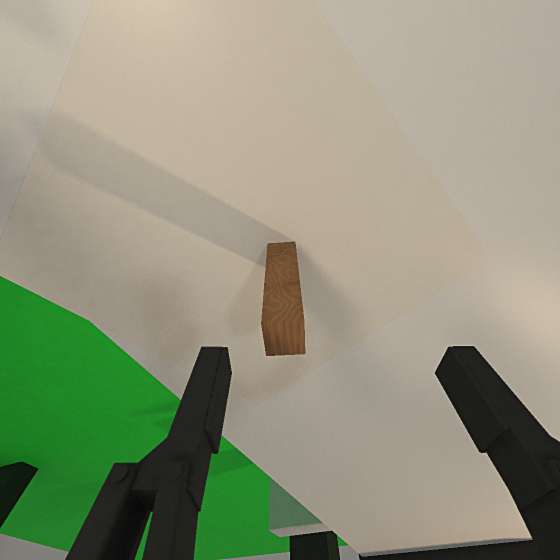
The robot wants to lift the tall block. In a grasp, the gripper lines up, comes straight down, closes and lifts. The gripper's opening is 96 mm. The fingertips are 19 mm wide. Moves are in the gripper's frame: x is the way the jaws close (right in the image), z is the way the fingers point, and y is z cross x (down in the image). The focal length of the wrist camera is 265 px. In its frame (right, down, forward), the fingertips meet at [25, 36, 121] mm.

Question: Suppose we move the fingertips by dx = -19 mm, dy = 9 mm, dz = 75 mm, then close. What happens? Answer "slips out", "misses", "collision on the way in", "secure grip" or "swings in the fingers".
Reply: secure grip

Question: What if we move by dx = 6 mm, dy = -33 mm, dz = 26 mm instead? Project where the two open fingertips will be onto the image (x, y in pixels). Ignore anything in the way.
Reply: [243, 269] and [449, 269]

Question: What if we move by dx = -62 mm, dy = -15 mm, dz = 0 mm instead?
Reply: [80, 337] and [307, 336]

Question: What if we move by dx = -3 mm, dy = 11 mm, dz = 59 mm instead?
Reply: [240, 298] and [385, 298]

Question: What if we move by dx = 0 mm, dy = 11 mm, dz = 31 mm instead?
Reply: [240, 328] and [407, 327]

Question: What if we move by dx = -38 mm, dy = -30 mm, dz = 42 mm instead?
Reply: [163, 257] and [347, 257]

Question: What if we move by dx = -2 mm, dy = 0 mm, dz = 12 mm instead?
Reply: [230, 340] and [425, 340]

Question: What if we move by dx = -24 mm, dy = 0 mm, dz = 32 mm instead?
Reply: [195, 313] and [368, 313]
